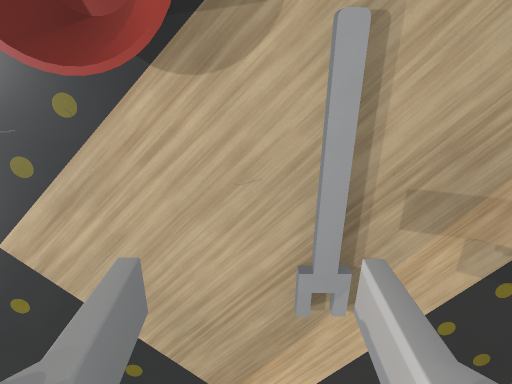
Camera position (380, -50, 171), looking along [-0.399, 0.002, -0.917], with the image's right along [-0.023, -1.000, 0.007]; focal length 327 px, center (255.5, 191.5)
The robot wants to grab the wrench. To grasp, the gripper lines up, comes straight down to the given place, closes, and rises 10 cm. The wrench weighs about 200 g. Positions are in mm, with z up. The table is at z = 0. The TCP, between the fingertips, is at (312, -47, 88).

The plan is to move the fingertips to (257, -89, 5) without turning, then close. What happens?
It's held firmly, and lifts cleanly.

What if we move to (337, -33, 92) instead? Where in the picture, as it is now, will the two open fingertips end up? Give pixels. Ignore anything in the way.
(73, 222) and (319, 223)

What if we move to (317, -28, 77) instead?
(94, 254) and (292, 255)
